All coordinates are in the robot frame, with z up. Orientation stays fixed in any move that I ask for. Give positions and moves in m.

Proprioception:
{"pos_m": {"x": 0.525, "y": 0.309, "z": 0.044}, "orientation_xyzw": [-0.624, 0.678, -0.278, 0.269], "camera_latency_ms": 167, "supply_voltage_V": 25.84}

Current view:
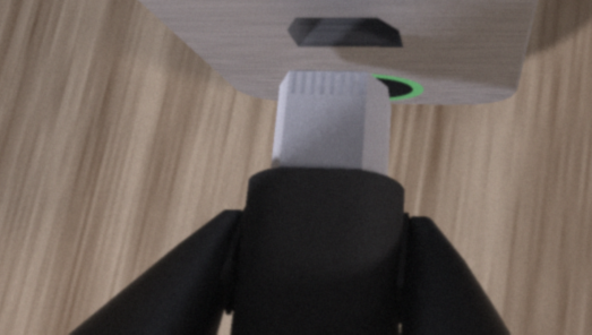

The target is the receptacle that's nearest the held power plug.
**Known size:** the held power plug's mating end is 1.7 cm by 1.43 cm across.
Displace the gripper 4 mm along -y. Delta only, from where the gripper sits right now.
{"x": 0.000, "y": -0.004, "z": 0.000}
